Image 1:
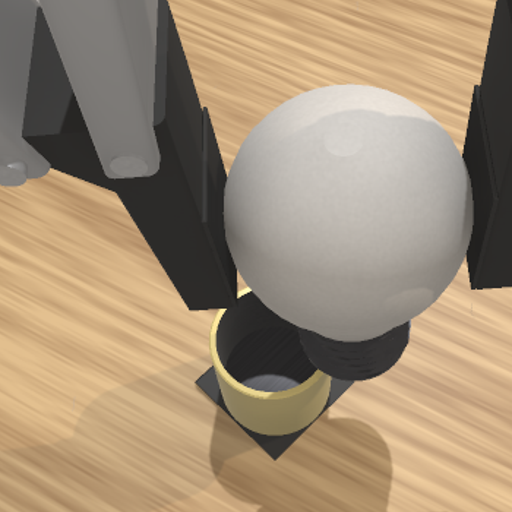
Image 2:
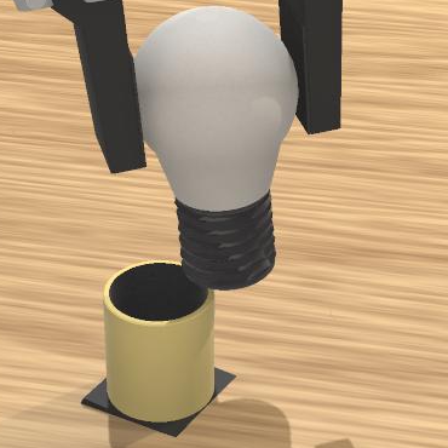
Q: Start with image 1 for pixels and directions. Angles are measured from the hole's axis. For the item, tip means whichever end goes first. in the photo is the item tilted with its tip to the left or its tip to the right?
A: right
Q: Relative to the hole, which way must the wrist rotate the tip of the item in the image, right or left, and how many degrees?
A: Left, 4.5 degrees
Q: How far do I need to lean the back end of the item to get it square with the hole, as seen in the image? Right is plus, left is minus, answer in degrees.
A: 4.5°
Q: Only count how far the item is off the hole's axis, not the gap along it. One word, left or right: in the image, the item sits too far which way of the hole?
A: right
